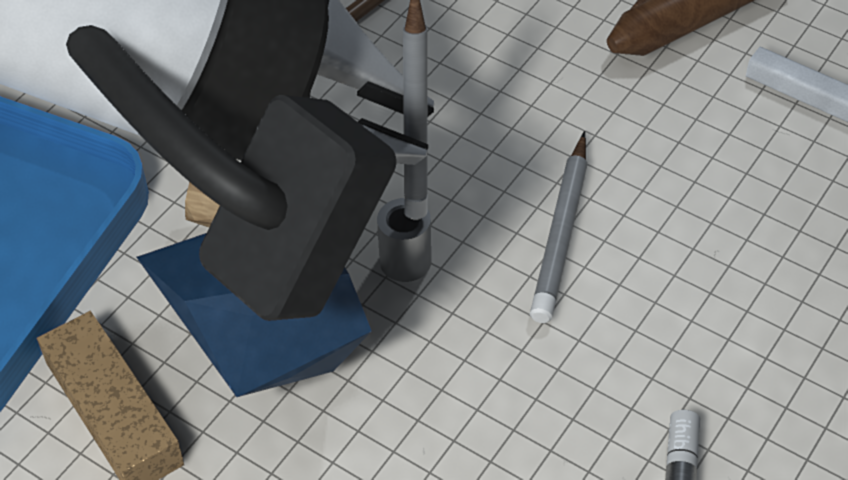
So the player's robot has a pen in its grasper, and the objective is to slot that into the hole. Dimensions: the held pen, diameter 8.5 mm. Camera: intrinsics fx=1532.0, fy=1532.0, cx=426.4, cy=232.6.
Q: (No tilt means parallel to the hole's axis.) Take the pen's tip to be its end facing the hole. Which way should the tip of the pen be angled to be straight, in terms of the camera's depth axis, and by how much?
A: Away from the camera, 15°

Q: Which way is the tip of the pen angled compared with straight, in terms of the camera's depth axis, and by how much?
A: Toward the camera, 15°

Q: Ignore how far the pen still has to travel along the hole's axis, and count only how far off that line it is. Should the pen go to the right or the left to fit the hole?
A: It should go to the left.

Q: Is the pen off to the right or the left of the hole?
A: It's off to the right.

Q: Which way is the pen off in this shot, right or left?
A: It's off to the right.
